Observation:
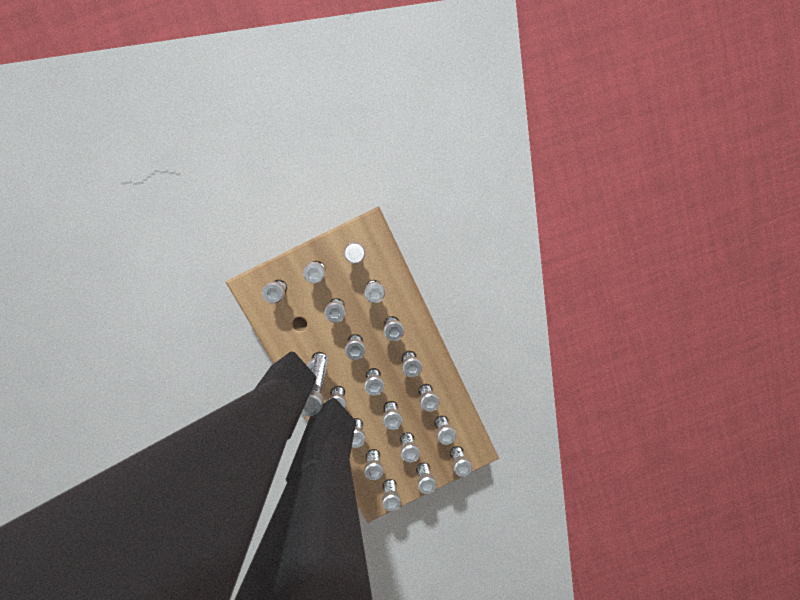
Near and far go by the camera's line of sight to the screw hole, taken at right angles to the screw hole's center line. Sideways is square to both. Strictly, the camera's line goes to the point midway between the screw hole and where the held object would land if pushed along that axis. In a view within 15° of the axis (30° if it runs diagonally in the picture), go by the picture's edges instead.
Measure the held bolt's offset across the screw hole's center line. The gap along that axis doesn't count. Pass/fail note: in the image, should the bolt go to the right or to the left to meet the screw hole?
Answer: To the left
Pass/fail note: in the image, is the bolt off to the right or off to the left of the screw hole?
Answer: Off to the right
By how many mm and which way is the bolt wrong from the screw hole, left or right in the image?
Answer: 10.4 mm right
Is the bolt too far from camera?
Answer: Yes
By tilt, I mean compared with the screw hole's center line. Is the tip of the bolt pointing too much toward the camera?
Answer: Yes
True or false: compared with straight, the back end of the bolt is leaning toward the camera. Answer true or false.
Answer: false
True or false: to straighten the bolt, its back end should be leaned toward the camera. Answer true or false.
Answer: true
